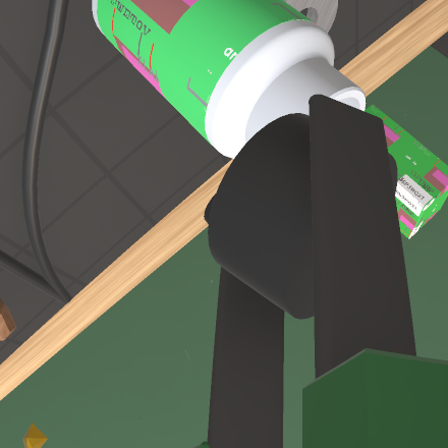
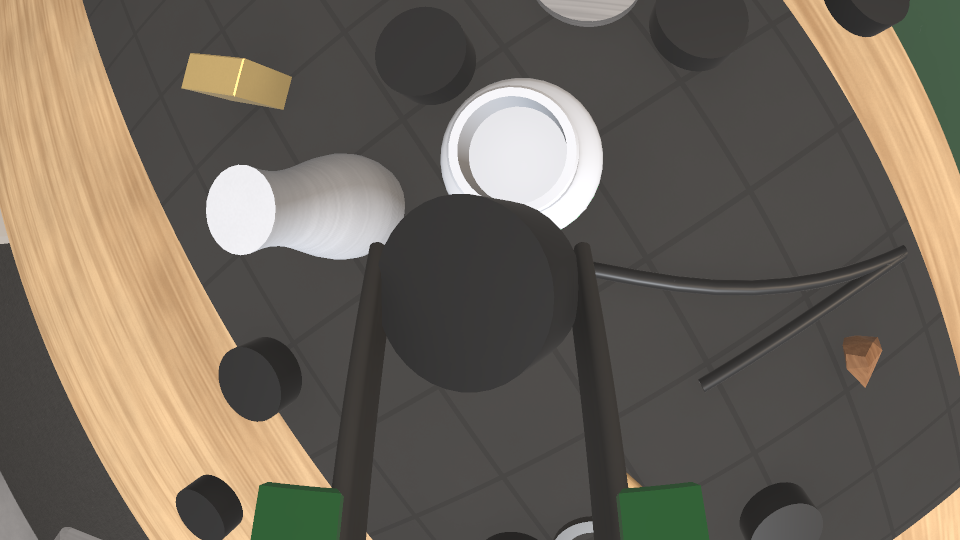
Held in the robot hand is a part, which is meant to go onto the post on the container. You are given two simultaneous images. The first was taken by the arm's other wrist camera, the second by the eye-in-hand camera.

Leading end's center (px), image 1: [270, 194]
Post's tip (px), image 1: [325, 137]
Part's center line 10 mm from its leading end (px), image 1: [307, 215]
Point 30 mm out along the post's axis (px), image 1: [411, 212]
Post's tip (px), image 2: [511, 149]
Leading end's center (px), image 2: [499, 285]
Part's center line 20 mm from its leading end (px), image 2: [457, 294]
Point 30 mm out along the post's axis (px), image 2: [490, 132]
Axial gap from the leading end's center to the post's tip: 9.4 mm
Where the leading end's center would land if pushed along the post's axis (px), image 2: [505, 279]
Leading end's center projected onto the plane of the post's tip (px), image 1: [242, 166]
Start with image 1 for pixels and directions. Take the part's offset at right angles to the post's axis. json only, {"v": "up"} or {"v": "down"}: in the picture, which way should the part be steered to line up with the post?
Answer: {"v": "up"}
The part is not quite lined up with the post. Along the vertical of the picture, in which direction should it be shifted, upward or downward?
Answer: Upward
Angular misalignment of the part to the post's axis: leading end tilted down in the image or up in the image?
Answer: Down
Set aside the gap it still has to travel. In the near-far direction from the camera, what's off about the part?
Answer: It's too near the camera.
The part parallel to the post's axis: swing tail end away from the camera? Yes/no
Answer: Yes
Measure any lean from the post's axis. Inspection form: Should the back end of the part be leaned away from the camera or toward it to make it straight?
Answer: The back end should be leaned 7° away from the camera.
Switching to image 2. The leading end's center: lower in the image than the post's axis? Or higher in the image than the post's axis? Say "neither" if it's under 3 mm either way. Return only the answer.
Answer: Lower
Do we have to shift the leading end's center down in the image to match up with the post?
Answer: No
